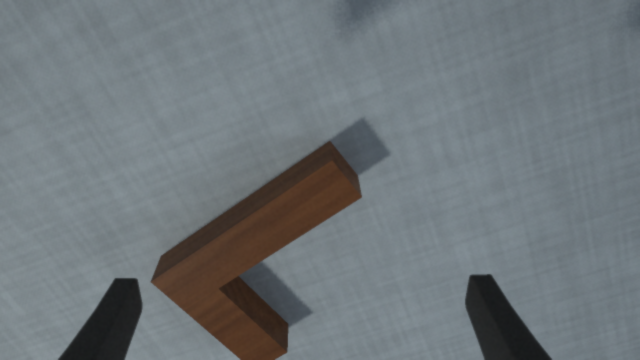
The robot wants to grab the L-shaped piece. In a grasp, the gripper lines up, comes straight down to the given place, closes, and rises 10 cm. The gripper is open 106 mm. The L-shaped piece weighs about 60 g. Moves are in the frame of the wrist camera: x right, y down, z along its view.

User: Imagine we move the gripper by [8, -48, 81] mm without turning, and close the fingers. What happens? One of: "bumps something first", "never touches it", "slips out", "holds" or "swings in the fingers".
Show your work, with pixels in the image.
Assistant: Open fingertips: [216, 155] and [437, 154]
Their height above the table: 13 mm
Way in: clear.
The fingers overlap it by 9 mm from their tips.
They meet a corner or a slope.
That's too steep for friction to hold.
Answer: slips out
